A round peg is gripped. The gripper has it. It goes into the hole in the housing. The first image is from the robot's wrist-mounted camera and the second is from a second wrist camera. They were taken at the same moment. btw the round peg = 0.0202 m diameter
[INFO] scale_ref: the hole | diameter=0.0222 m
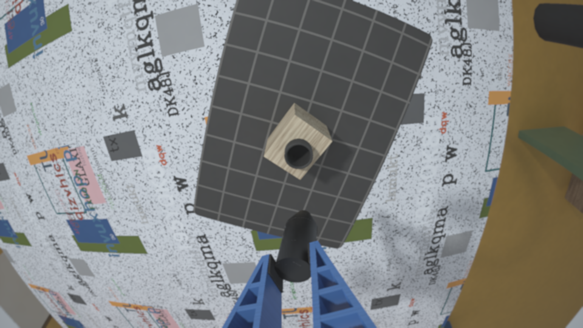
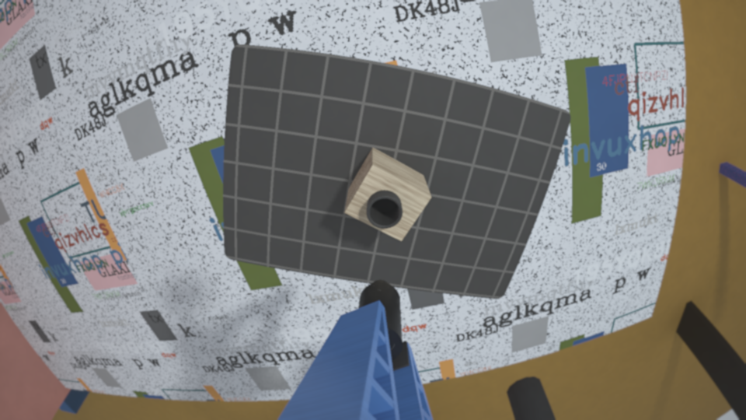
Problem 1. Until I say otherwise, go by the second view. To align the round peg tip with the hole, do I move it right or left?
right

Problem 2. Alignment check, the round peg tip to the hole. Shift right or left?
right

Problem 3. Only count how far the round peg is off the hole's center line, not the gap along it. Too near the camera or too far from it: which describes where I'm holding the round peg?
Too far from it.

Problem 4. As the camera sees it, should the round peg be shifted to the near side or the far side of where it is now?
the near side

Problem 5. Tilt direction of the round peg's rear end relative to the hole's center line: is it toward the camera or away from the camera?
toward
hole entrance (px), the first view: [298, 156]
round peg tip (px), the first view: [303, 216]
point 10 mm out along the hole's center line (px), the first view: [299, 161]
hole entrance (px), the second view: [384, 212]
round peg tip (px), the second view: [380, 288]
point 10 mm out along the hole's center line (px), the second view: [385, 219]
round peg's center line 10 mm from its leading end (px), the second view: [379, 297]
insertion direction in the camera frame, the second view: [0.00, -0.43, 0.90]
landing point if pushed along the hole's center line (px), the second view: [378, 215]
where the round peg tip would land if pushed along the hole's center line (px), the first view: [300, 161]
